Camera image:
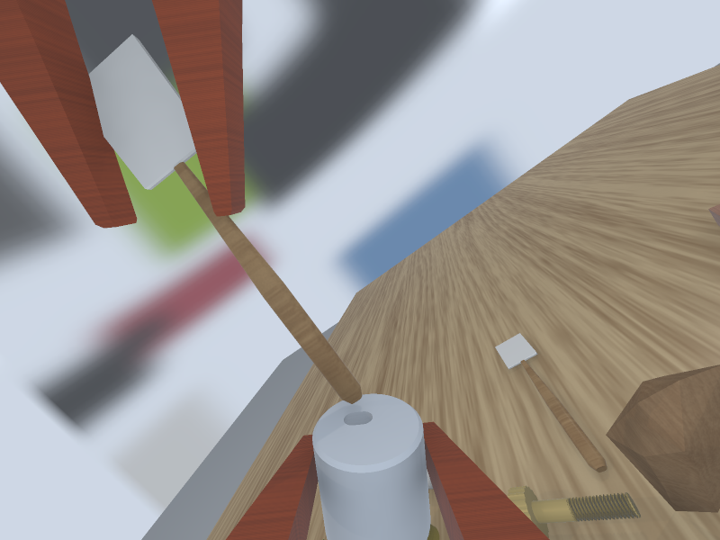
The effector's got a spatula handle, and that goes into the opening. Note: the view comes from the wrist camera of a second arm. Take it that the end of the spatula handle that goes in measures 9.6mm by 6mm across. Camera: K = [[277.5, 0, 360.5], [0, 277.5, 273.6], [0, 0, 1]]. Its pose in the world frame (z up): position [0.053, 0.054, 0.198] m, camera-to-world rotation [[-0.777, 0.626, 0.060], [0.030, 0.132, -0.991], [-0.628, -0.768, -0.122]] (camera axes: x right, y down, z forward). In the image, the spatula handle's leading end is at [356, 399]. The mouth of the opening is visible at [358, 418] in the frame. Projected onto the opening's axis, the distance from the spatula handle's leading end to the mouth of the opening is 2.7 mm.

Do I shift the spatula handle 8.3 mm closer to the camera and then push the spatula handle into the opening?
Not yet. Tilt the spatula handle's back end 29° right, pivoting on its leading end. Twist it 3° counterclockwise, as seen from its back end. Then make that move, and guide it straight in.

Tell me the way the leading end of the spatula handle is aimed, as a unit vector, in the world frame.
[0.07, 0.00, -1.00]

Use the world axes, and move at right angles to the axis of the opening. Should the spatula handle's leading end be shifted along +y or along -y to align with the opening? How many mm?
+y, 8.2 mm

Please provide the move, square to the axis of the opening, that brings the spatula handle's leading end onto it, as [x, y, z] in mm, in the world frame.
[-0.2, 8.2, -0.1]

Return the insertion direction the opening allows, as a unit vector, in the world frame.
[0.54, 0.00, -0.84]

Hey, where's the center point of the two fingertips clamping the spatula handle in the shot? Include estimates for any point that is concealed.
[174, 219]

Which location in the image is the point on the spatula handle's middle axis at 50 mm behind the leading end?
[282, 301]

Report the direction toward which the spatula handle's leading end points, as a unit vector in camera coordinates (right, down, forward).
[0.57, 0.81, 0.13]

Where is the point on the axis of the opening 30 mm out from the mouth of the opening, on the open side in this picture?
[349, 342]

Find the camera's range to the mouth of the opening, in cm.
11.9 cm

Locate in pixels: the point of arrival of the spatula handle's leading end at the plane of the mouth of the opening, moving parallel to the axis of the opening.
[357, 405]

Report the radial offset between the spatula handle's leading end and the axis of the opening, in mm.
8.3 mm
